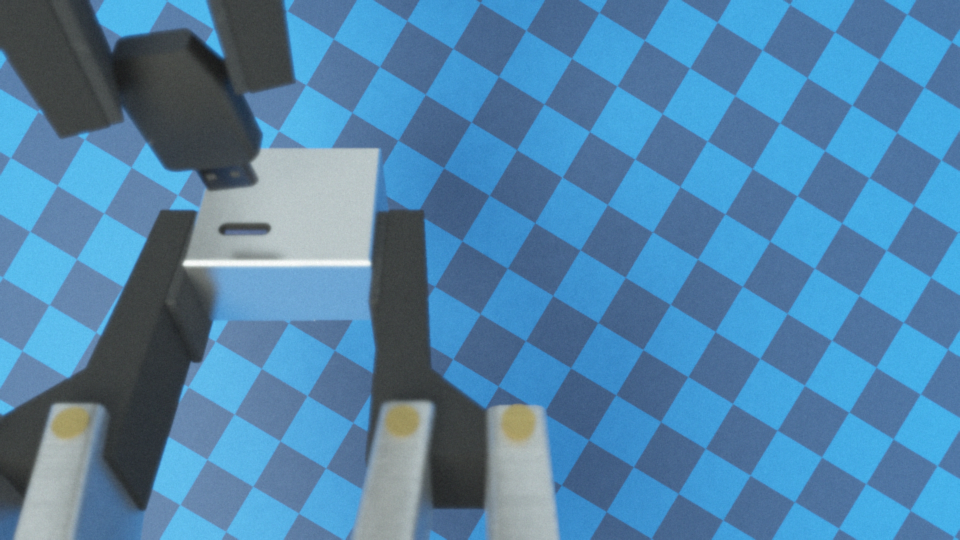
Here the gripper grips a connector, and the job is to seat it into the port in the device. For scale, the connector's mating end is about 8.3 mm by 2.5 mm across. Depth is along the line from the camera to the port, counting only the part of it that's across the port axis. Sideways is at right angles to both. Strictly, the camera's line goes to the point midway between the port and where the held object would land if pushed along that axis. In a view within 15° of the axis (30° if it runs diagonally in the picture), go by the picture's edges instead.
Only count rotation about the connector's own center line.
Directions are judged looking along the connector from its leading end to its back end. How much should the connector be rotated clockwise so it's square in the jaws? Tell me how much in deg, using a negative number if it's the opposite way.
20.3
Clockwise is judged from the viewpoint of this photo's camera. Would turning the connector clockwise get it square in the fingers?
No
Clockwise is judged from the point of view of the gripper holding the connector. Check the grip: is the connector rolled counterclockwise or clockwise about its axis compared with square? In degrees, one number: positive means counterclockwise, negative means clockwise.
-20.3
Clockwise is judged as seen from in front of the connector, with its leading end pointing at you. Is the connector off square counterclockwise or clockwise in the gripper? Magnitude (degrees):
Counterclockwise, 20.3°
